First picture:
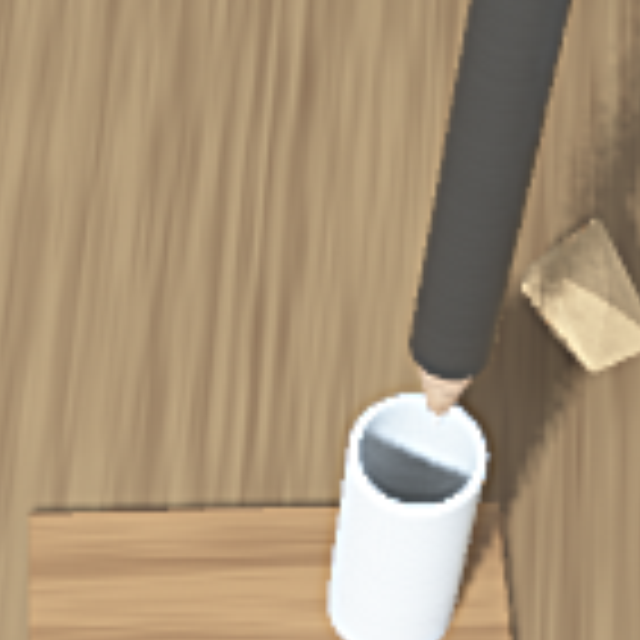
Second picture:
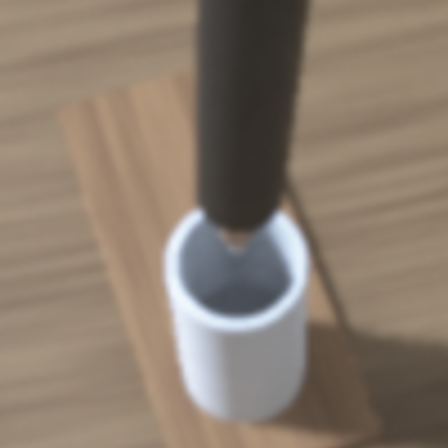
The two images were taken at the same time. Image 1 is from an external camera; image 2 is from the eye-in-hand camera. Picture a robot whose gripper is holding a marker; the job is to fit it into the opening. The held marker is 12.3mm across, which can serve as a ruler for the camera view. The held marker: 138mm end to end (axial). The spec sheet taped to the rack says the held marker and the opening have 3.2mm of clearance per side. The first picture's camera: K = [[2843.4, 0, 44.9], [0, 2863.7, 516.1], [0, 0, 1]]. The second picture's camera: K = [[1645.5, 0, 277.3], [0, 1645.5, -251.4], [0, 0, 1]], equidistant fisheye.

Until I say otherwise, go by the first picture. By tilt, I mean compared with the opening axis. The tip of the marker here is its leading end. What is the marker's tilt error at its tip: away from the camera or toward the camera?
The tip is off by 3° toward the camera.
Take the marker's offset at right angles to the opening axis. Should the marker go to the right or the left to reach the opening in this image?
The left
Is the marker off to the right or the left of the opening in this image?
The right
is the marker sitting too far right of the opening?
yes
